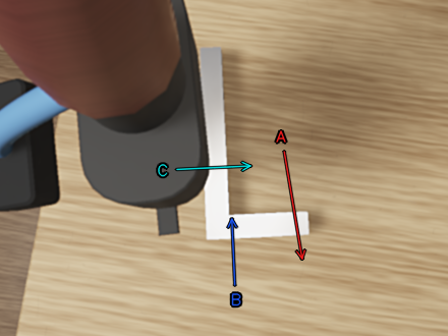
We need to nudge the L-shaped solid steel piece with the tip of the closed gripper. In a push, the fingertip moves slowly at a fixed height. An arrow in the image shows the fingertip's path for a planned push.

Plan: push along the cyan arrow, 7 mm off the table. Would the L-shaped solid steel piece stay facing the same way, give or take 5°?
Yes.
